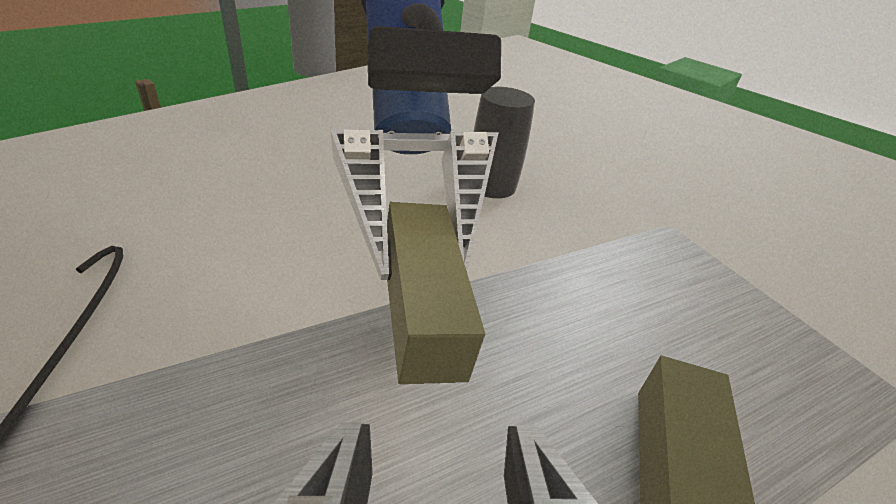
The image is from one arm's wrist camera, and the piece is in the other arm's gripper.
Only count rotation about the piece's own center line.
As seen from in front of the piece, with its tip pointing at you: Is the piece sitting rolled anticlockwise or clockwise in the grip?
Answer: Clockwise

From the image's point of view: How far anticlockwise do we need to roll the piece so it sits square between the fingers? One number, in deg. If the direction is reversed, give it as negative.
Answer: 5

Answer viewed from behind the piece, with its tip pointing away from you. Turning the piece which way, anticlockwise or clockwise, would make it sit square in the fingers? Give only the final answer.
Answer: Clockwise

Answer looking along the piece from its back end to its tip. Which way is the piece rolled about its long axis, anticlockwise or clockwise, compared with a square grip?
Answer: Anticlockwise
